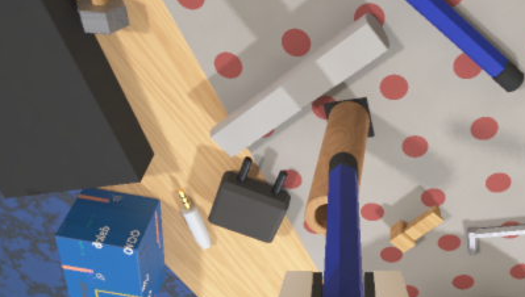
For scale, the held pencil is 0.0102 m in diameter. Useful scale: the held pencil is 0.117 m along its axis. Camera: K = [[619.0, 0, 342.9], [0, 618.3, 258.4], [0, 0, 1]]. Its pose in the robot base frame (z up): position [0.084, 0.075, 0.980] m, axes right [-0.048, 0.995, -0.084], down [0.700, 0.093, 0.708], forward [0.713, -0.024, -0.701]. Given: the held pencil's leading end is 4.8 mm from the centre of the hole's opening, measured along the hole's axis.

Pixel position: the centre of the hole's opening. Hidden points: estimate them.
(329, 217)

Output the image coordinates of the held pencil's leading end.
(343, 164)

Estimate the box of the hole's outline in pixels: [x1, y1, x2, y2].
[313, 204, 345, 229]

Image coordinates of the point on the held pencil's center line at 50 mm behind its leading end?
(343, 232)

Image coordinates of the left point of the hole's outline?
(314, 214)

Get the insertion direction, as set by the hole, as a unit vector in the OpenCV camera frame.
[0.10, -0.64, 0.76]

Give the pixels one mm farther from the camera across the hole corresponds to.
2.1

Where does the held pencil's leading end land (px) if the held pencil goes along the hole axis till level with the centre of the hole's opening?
(344, 157)

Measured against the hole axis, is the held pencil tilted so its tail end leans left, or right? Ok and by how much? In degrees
right, 4°

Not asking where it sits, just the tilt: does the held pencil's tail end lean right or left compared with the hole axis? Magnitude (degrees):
right, 4°

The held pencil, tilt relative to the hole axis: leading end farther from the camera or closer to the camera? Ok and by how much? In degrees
farther, 10°

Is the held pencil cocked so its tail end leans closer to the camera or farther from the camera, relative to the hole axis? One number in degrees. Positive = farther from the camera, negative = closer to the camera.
-10

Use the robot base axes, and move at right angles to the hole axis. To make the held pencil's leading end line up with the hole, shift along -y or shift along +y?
-y

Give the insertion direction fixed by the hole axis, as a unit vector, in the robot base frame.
[0.09, 0.02, -1.00]

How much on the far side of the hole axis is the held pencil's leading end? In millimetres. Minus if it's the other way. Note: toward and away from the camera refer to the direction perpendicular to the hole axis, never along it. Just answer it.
-28

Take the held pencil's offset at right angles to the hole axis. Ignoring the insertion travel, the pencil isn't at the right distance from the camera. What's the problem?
It's too close to the camera.

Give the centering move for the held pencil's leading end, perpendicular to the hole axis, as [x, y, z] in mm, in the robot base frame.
[27.2, -4.4, 2.2]
